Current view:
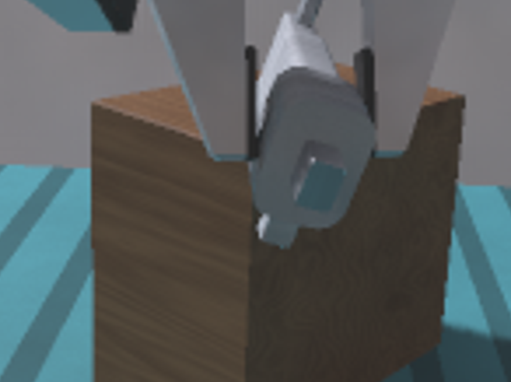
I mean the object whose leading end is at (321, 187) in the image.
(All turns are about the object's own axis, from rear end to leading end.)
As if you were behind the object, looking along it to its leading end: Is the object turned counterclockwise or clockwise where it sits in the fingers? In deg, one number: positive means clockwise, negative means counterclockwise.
-17
